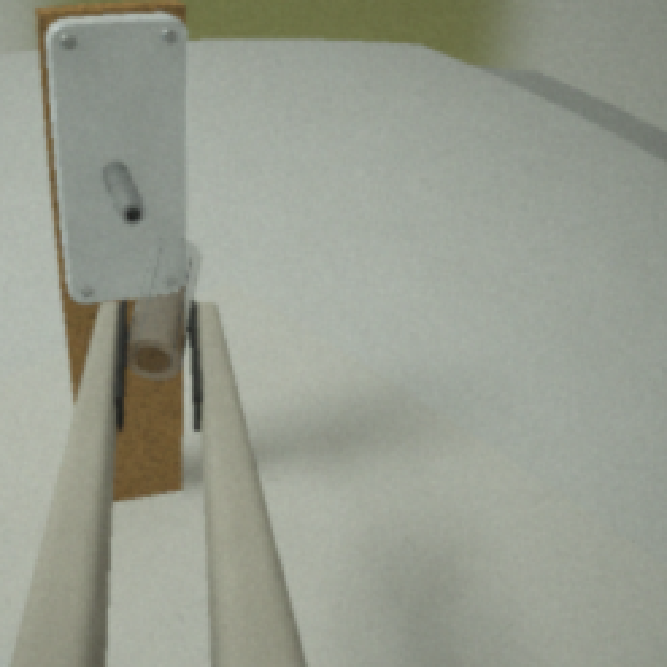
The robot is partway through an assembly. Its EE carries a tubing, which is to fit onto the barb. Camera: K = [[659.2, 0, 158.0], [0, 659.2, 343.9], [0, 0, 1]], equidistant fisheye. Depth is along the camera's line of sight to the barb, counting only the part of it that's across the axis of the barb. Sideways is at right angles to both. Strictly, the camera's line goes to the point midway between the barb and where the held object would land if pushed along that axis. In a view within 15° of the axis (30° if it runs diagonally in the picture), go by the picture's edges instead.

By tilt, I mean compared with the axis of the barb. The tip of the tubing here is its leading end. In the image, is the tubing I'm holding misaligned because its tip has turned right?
Yes

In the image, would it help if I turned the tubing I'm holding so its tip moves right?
No

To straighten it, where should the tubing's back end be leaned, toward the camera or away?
It should be leaned toward the camera.

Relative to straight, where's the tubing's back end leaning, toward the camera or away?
It's leaning away from the camera.

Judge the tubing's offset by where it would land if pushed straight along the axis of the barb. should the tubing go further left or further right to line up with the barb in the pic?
further left

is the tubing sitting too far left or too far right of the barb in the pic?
too far right

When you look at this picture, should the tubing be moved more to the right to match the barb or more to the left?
left

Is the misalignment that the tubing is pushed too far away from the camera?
Yes

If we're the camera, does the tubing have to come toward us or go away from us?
toward us
